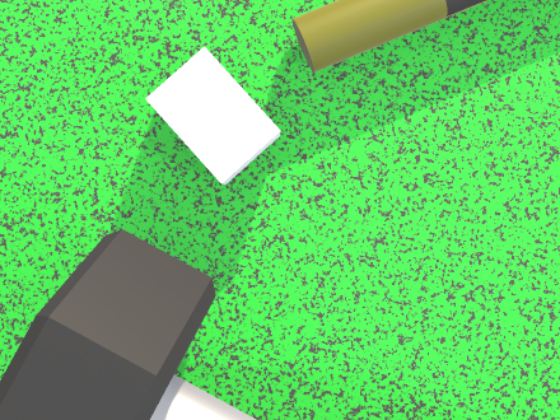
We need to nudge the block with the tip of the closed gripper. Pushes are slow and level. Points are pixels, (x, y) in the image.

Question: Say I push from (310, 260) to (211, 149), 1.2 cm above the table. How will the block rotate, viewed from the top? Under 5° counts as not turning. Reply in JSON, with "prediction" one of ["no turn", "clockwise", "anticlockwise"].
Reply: {"prediction": "clockwise"}
